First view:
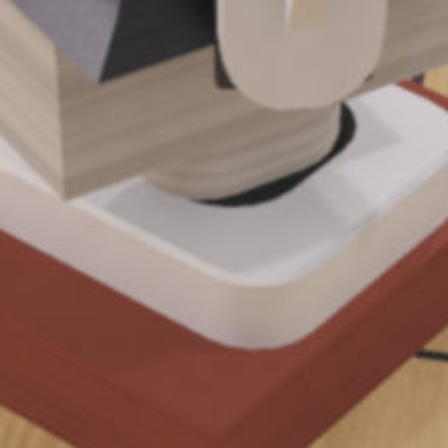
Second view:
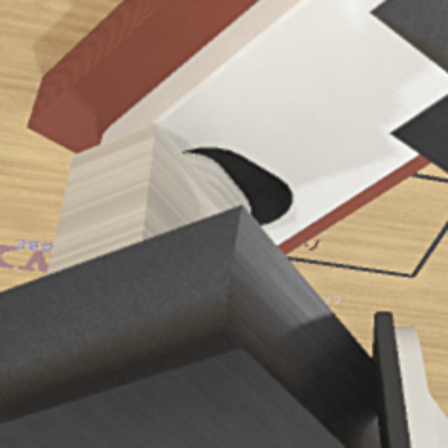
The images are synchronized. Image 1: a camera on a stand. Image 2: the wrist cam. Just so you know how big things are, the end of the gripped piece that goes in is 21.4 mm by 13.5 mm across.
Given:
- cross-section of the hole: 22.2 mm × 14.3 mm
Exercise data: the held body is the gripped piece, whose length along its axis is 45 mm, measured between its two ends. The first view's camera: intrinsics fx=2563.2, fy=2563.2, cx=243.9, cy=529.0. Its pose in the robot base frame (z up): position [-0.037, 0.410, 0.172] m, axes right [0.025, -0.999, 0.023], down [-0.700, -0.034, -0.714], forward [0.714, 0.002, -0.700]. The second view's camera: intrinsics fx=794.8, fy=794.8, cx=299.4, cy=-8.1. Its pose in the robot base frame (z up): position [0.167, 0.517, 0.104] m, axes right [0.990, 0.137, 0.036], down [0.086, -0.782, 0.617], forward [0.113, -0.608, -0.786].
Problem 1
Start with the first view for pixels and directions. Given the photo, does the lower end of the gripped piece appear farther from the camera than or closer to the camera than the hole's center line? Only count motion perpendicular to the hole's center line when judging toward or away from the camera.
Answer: Closer

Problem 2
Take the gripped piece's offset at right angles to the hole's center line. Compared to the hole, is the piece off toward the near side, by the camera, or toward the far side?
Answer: Toward the near side, 5 mm.

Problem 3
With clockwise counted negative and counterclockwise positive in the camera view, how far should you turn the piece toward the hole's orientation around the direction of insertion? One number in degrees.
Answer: +20°

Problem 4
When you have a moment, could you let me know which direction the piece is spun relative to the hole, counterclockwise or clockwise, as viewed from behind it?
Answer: Clockwise

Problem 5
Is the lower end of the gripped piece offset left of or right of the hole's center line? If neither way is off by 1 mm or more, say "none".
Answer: Left

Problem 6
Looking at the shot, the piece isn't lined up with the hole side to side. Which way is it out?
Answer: Left

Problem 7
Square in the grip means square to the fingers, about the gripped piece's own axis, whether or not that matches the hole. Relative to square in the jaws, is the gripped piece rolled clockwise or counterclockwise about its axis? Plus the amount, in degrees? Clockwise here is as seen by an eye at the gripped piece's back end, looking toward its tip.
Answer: 24° counterclockwise
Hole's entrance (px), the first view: x=254, y=140
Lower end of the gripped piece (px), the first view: x=235, y=148
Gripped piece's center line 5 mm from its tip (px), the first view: x=235, y=104
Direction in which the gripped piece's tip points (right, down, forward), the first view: [0.00, 0.73, 0.69]
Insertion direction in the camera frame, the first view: [-0.02, 0.71, 0.70]
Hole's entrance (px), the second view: x=228, y=189
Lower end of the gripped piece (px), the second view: x=197, y=194
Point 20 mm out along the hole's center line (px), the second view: x=223, y=300
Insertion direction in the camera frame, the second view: [-0.04, -0.62, 0.79]
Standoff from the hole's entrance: 3 mm
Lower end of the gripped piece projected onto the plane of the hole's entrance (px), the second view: x=198, y=180
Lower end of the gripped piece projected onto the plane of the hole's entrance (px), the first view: x=234, y=170

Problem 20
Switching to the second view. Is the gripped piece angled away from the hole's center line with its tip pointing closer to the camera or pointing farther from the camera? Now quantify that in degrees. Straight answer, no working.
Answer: 1° farther
